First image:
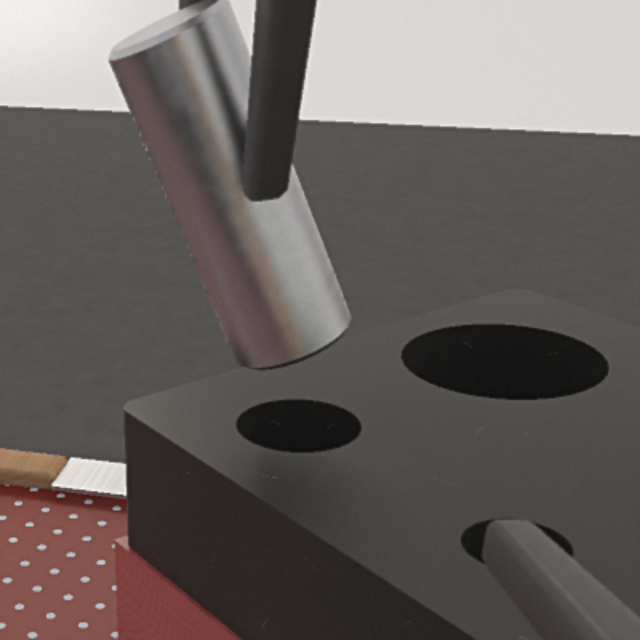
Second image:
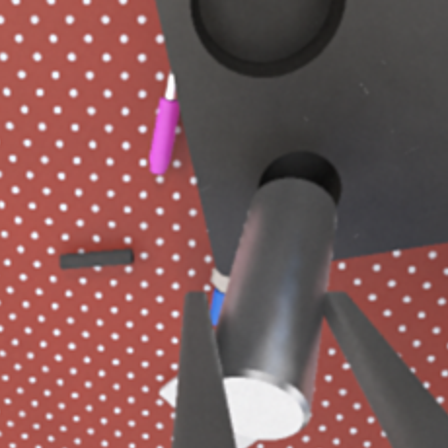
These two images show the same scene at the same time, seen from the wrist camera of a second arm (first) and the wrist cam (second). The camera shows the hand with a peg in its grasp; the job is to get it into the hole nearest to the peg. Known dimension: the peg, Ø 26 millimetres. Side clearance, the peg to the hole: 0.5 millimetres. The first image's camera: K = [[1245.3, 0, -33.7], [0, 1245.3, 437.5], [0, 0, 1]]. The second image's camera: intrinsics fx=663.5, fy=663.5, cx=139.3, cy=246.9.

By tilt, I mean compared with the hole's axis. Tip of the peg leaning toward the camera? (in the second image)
Yes

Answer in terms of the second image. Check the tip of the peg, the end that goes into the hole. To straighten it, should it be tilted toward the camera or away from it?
Away from it

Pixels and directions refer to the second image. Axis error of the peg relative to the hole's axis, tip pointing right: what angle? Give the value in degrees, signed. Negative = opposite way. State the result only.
14

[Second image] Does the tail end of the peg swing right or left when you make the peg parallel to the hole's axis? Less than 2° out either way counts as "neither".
right
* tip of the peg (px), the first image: [294, 342]
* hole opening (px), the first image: [298, 424]
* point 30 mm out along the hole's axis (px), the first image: [302, 297]
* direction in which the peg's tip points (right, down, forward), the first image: [0.44, 0.84, 0.33]
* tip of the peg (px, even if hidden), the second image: [293, 210]
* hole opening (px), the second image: [299, 190]
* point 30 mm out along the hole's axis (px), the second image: [306, 223]
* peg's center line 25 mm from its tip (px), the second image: [281, 266]
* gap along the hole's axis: 19 mm
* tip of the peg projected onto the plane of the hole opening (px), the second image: [290, 191]
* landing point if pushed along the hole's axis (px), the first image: [291, 419]
